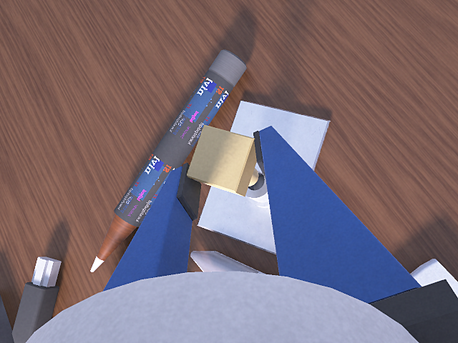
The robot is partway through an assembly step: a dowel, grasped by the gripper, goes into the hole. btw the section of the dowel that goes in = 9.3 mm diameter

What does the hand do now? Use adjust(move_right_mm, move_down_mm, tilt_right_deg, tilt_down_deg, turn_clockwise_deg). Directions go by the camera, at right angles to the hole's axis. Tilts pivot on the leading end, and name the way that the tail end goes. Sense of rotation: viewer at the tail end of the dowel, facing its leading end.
adjust(0.0, 0.0, 0, -1, 0)
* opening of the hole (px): [254, 180]
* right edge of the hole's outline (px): [264, 179]
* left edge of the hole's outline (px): [244, 180]
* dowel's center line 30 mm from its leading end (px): [226, 162]
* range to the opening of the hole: 19.5 cm
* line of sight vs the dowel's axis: 19 degrees
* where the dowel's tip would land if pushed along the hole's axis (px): [254, 180]
